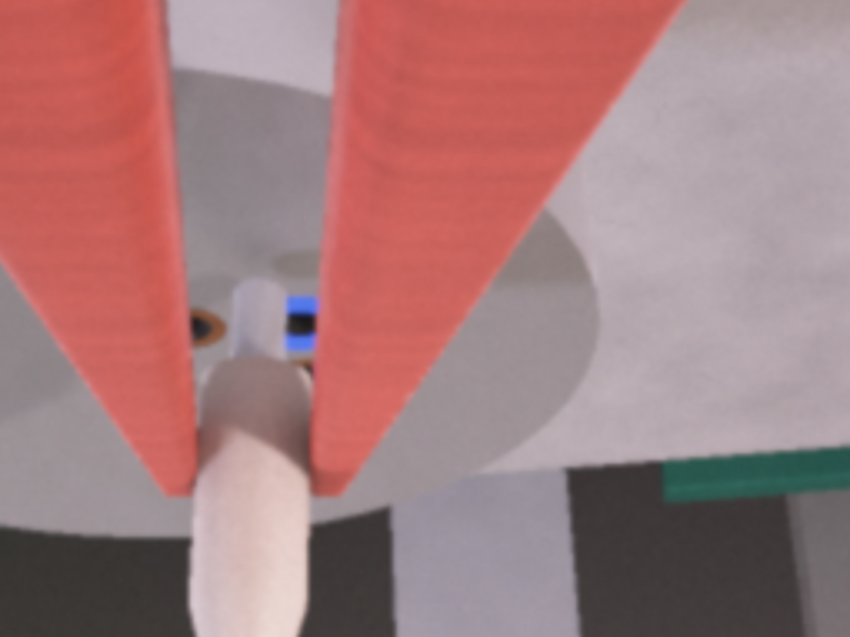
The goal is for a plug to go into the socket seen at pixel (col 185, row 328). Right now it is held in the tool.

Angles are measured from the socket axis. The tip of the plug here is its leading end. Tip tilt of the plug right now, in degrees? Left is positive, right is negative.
-2°

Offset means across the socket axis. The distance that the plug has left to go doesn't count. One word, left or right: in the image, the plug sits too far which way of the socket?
right

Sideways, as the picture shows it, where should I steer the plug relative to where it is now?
Further left

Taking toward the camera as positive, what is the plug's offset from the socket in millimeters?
13.3 mm

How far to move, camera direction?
13.3 mm away from the camera.
